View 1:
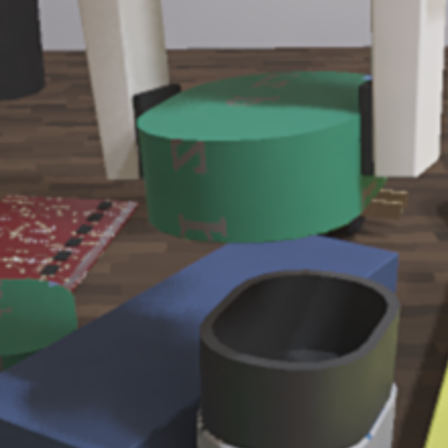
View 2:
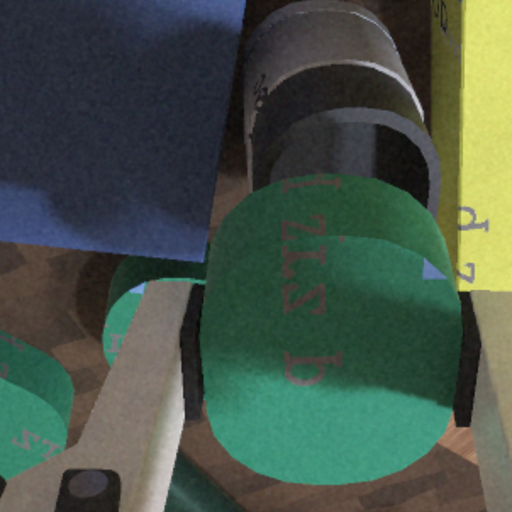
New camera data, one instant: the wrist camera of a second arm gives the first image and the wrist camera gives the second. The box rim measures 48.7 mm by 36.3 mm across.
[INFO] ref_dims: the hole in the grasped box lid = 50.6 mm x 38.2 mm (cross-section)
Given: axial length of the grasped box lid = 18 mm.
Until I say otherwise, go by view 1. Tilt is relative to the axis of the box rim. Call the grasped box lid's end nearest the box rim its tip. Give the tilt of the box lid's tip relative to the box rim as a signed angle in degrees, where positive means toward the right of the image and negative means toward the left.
+4°
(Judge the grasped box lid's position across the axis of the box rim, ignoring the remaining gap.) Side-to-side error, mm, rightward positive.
-7.1 mm
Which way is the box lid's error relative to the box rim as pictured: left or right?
Left
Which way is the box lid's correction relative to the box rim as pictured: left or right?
Right
